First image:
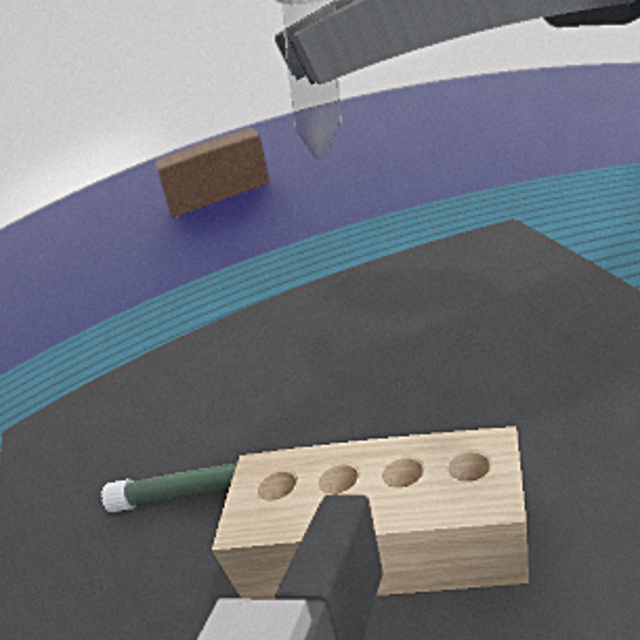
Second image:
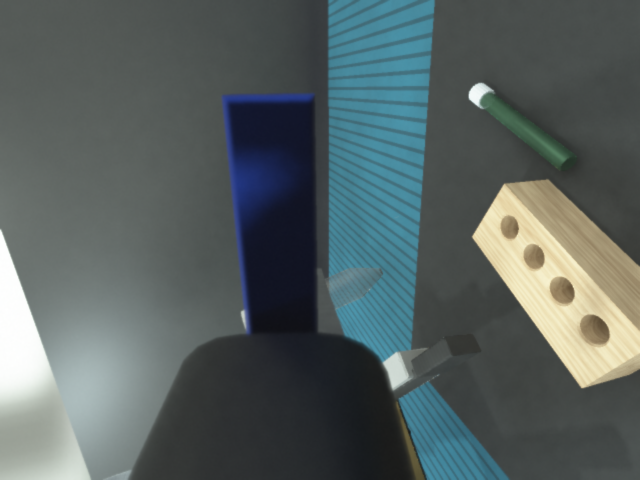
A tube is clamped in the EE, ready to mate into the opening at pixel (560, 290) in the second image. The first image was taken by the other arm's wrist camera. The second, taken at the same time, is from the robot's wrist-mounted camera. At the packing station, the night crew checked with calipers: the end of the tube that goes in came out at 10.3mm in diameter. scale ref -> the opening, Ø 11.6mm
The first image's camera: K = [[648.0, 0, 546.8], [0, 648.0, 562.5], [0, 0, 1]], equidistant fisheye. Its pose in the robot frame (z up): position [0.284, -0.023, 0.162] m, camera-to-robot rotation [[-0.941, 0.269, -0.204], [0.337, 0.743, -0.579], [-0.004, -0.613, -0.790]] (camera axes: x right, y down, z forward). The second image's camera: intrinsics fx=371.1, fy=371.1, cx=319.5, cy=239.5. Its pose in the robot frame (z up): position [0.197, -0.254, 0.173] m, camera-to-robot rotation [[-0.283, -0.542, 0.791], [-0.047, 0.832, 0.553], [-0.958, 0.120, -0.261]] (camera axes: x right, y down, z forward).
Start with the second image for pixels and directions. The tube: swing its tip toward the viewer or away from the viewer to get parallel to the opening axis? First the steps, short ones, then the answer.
Tip at (381, 271)
10 mm back along its center line: (354, 283)
If it were straight, that would be at (352, 275)
The difference has a component of 1.8 px away from the viewer
At about 1.04 px/mm, that's 1.8 / 1.04 = 1.7 mm
Its tail end leans asin(1.7 / 10) = 10° that way, so its tip points toward the viewer
Answer: away
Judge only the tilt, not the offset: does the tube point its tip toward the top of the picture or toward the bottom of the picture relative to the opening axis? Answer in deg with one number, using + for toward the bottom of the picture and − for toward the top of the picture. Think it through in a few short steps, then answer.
Tip at (381, 271)
10 mm back along its center line: (354, 283)
If it were straight, that would be at (352, 275)
The difference has a component of 7.5 px toward the bottom of the picture
At about 3.08 px/mm, that's 7.5 / 3.08 = 2.4 mm
Its tail end leans asin(2.4 / 10) = 14° that way, so its tip points toward the top of the picture
Answer: -14
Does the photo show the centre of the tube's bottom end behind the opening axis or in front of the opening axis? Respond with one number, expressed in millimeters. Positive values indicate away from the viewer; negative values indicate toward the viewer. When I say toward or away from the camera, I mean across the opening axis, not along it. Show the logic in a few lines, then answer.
The second image: tip at (381, 271), opening at (560, 290)
The first image: tip at (320, 157), opening at (401, 470)
Let g be the gap along the axis, d the offset away from the second image's camera, and s the offset downward in the second image
s ≈ -18.1 mm
In the second image it looks 46.8 mm out along the axis: 0.69 g + 0.72 d + 0.05 s = 46.8
In the first image it looks 76.1 mm out along the axis: 0.74 g - 0.5 d - 0.45 s = 76.1
Solving: g = 82.9 mm, d = -13.2 mm
Answer: -13.2
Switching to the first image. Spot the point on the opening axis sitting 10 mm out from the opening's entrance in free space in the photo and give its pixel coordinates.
(395, 443)
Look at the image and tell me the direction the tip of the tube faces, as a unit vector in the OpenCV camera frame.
[-0.15, 0.38, 0.91]
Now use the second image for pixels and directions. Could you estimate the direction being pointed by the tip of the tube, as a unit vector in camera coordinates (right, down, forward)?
[0.91, -0.39, 0.13]
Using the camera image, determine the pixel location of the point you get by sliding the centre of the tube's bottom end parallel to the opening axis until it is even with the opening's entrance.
(575, 241)
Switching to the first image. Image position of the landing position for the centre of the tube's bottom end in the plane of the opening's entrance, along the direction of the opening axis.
(376, 425)
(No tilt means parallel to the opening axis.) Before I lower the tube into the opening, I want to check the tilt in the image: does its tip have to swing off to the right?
Yes
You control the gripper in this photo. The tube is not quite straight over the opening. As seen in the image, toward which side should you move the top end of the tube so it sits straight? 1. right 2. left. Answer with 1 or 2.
2
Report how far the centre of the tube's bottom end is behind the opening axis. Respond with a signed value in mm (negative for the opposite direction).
22.2
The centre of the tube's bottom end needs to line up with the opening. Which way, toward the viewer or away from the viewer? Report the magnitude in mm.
toward, 22.2 mm
